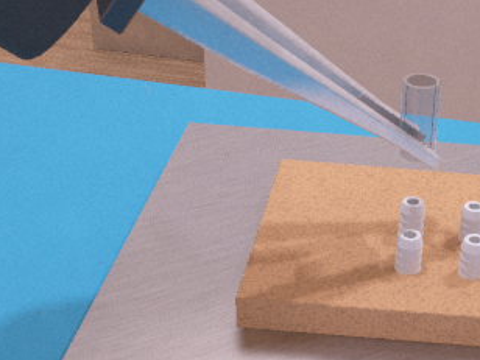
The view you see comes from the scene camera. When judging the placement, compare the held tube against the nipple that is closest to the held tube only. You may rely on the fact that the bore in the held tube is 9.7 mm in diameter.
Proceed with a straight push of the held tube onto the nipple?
Yes. It's lined up and straight, so slide it straight on.
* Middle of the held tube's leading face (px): (416, 153)
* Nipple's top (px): (413, 201)
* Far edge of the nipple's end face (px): (413, 196)
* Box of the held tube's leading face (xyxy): [398, 144, 434, 162]
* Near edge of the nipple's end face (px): (412, 206)
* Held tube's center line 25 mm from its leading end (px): (421, 86)
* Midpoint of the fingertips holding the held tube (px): (429, 149)
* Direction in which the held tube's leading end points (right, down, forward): [-0.06, 0.84, 0.54]
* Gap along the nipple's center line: 19.2 mm
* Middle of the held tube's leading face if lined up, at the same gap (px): (416, 153)
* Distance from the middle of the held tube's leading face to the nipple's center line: 0.1 mm
